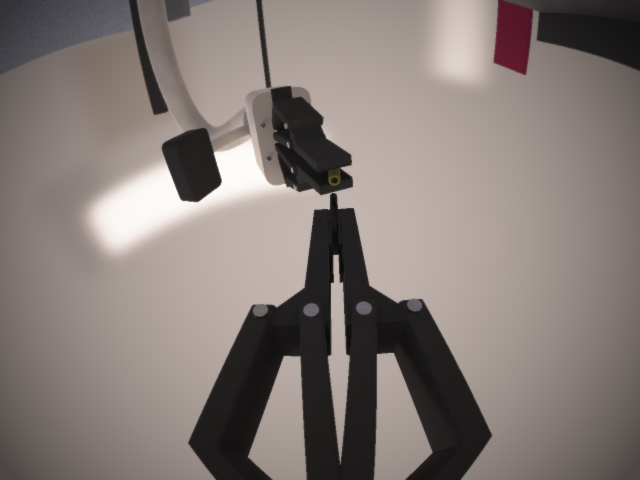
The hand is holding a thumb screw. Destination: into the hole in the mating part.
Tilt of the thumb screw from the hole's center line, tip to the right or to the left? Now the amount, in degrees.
0°

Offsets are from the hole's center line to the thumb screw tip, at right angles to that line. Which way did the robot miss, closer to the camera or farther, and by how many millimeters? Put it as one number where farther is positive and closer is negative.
-3 mm

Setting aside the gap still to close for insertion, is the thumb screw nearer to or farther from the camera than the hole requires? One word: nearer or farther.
nearer

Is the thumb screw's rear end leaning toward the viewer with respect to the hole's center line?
yes

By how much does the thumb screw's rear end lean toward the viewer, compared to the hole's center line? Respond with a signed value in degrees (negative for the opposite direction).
2
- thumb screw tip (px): [333, 195]
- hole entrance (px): [334, 180]
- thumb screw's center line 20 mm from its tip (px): [334, 216]
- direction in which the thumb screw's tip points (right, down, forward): [0.02, -0.62, 0.78]
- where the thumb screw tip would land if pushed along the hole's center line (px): [332, 176]
